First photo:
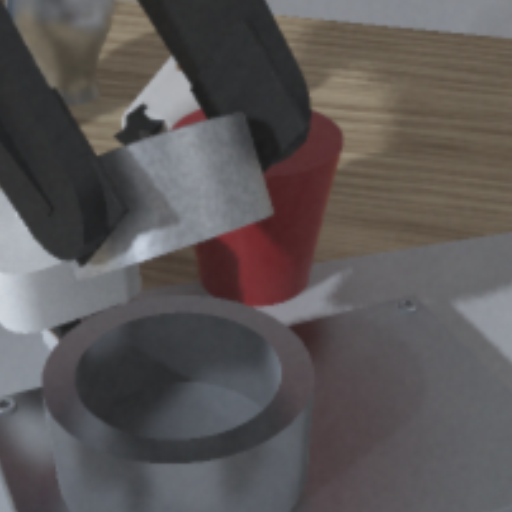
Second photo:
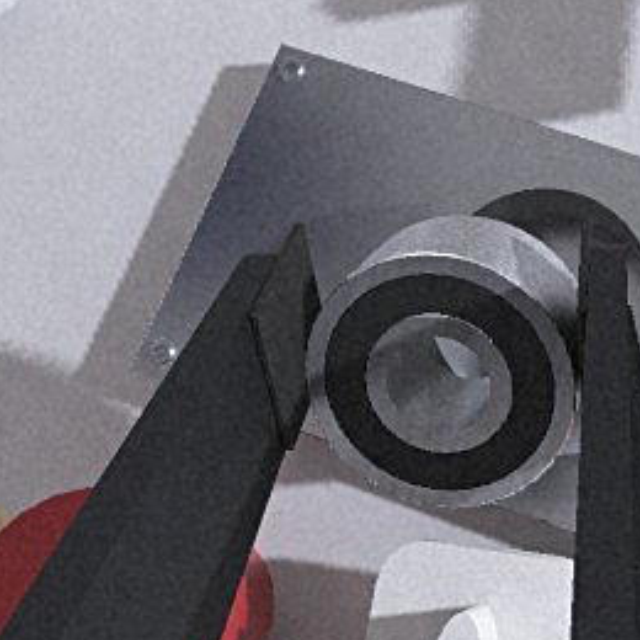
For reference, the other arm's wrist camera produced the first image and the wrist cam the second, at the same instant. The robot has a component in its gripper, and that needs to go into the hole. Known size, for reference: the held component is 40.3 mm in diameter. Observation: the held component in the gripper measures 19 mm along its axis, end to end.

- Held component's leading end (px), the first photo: [175, 246]
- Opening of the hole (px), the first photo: [178, 371]
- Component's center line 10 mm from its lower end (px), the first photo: [158, 195]
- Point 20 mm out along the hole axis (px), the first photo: [173, 284]
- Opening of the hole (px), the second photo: [540, 296]
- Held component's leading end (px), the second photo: [469, 335]
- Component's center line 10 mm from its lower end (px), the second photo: [454, 360]
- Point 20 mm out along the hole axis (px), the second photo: [526, 271]
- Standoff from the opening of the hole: 20 mm
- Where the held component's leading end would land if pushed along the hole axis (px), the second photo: [490, 353]
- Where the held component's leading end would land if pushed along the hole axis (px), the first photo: [180, 331]
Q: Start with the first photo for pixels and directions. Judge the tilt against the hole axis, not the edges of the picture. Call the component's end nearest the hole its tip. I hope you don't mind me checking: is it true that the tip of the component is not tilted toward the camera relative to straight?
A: No
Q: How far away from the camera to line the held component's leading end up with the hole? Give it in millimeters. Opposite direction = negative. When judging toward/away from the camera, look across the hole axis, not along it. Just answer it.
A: -14
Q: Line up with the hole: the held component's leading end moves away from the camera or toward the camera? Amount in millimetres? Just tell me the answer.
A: 14 mm toward
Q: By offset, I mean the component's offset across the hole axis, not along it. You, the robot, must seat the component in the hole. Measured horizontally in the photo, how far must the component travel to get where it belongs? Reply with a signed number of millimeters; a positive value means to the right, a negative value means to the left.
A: -1 mm
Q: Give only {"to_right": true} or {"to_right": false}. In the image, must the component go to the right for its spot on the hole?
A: {"to_right": false}
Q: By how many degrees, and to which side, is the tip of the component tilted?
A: 16° to the right
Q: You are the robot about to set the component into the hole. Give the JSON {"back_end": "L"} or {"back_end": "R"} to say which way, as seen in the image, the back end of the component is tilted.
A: {"back_end": "L"}
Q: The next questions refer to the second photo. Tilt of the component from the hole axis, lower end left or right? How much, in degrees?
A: 4° right
